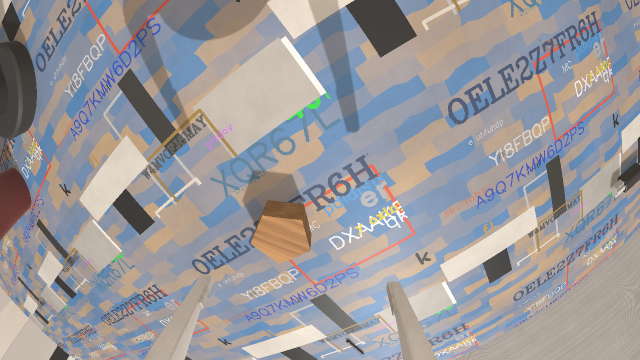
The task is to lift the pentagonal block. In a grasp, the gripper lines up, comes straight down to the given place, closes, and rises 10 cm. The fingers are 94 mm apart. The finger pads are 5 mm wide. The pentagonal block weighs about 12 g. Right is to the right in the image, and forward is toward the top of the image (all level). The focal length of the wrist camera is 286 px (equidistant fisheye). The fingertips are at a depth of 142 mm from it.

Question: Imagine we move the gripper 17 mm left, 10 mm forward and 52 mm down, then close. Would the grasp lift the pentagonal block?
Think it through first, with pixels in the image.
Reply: Open fingertips: (210, 212) and (348, 217)
Their height above the table: 7 mm
Way in: clear.
The fingers overlap it by 12 mm from their tips.
Width at the pads: 29 mm
Once gripped, the pads press on it about 20° from head-on.
Weight: about 12 g
Center of mass: (282, 231), 10 mm horizontally from the middle of where it's gripped
The pads can hold that.
Answer: Yes.
